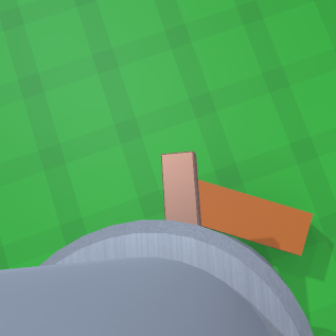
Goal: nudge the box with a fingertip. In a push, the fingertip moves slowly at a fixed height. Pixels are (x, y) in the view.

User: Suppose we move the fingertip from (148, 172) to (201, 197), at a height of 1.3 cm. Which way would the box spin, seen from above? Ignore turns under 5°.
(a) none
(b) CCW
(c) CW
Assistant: a
